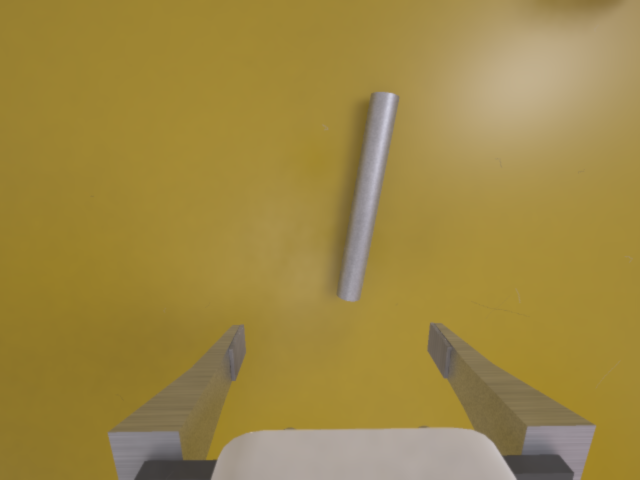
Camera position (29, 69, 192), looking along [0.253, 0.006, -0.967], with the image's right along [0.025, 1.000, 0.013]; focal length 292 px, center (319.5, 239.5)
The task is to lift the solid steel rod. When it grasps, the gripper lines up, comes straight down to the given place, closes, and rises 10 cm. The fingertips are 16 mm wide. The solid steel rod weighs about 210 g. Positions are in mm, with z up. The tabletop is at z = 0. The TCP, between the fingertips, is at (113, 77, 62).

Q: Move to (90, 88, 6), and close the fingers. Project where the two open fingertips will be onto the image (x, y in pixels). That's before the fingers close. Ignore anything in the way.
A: (278, 257) and (415, 256)

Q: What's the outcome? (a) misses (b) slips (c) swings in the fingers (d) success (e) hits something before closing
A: d
